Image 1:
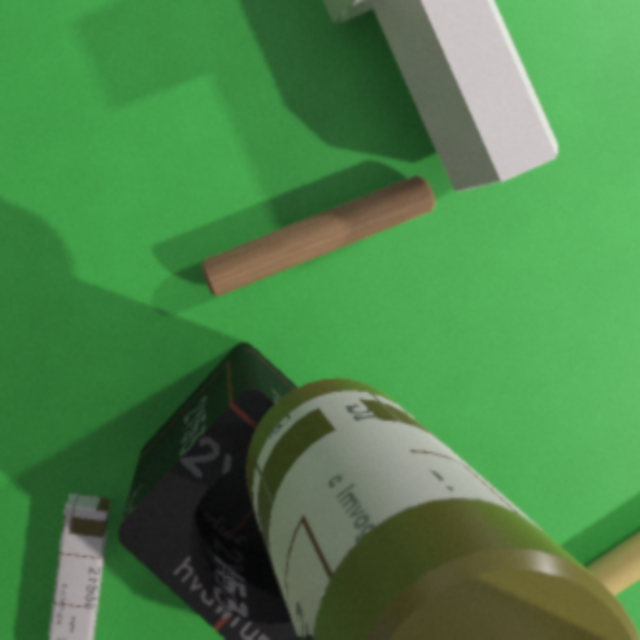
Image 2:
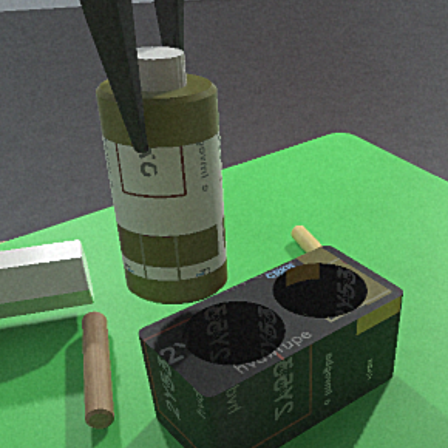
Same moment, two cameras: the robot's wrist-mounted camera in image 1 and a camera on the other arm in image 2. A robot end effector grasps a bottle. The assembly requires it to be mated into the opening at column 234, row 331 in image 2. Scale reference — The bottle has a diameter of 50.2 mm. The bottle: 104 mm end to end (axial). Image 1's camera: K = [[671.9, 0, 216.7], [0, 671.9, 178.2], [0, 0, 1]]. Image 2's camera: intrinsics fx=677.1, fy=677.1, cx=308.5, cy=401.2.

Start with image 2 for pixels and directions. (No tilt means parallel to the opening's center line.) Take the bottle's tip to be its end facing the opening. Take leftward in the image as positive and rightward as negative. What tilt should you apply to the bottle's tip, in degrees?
-2°
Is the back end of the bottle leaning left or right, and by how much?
Right, 2°
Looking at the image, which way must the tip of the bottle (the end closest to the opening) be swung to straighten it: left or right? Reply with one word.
right
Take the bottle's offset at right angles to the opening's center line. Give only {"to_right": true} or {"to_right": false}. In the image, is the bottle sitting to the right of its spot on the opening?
{"to_right": false}
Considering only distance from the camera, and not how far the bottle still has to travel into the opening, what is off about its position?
It is too far from the camera
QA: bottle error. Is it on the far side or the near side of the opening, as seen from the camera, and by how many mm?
Far side, 24.4 mm
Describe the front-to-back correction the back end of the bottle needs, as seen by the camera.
Leaning toward the camera
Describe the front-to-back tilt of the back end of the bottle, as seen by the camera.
Leaning away from the camera
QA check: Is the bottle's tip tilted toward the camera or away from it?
The tip is tilted 6° toward the camera.
